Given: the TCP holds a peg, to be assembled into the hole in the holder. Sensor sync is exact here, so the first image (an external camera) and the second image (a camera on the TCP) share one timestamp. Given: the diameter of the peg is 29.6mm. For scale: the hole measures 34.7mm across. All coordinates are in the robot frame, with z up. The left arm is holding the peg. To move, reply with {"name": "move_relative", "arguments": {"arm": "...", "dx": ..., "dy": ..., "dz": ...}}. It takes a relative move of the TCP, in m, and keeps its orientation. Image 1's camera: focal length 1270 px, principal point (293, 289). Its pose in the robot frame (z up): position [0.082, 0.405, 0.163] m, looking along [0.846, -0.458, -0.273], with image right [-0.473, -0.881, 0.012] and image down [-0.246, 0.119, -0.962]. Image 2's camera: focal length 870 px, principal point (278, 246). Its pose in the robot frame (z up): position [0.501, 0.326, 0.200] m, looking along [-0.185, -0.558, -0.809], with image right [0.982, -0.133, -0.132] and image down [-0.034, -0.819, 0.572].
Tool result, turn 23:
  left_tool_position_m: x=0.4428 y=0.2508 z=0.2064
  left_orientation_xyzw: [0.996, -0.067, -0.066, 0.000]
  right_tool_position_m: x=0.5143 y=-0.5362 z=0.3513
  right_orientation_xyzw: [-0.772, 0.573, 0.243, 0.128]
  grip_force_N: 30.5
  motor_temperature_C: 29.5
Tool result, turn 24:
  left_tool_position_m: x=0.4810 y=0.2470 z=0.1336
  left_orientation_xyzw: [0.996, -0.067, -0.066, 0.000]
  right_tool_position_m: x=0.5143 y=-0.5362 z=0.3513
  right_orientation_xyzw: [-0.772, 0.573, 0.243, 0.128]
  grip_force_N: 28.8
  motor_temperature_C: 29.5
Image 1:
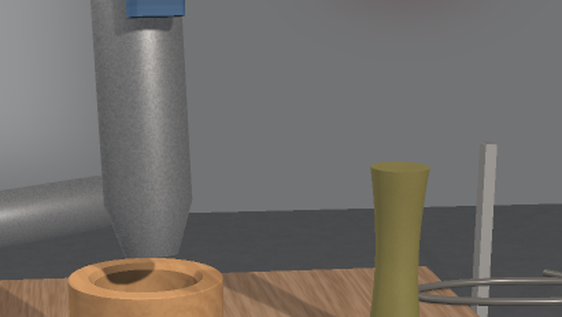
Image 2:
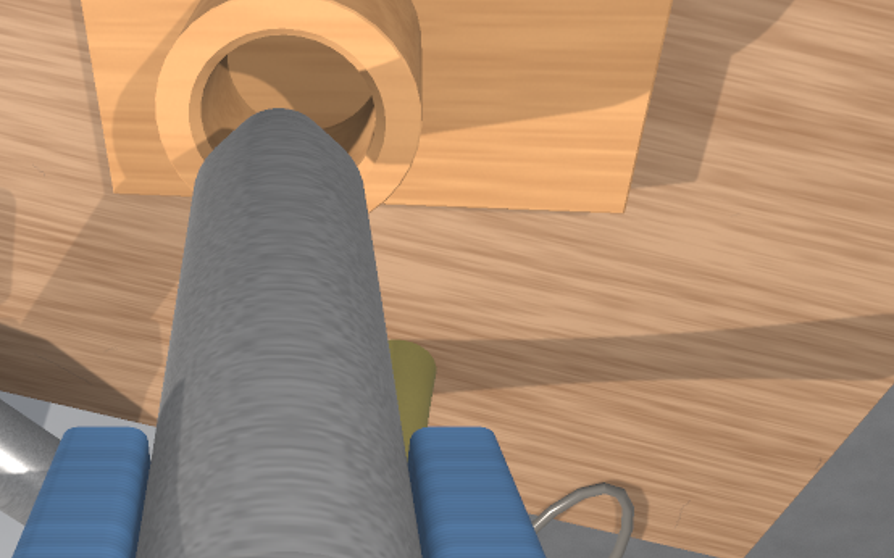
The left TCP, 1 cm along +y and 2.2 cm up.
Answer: {"name": "move_relative", "arguments": {"arm": "left", "dx": 0.0000, "dy": 0.0100, "dz": 0.0220}}
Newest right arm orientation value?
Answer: [-0.772, 0.573, 0.243, 0.128]
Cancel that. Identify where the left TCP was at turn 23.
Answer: x=0.4428 y=0.2508 z=0.2064
